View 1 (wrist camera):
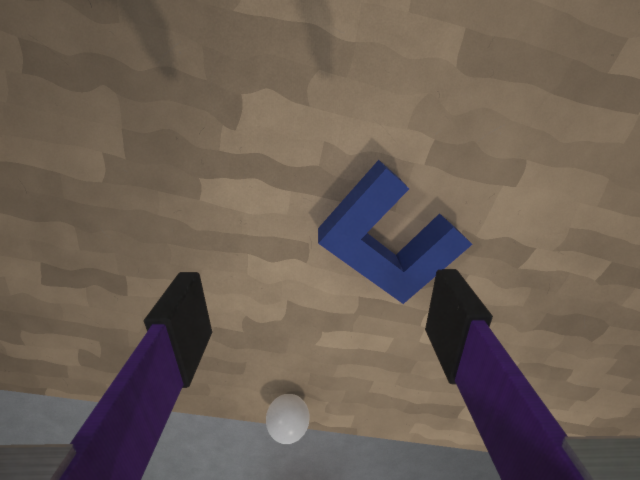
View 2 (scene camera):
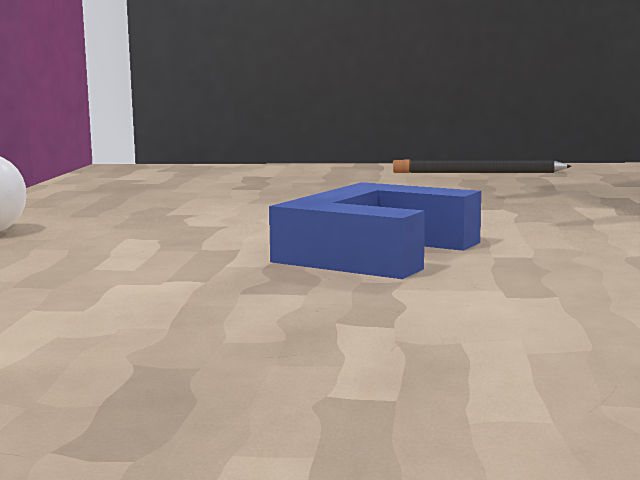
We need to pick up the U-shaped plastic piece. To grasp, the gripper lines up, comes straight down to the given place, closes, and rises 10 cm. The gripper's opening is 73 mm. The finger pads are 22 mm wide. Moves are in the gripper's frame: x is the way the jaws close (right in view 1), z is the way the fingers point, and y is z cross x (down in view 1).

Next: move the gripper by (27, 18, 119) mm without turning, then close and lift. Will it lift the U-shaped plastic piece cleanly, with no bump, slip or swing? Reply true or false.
true

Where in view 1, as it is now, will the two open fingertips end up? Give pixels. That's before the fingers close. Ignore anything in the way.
(304, 216) and (407, 215)
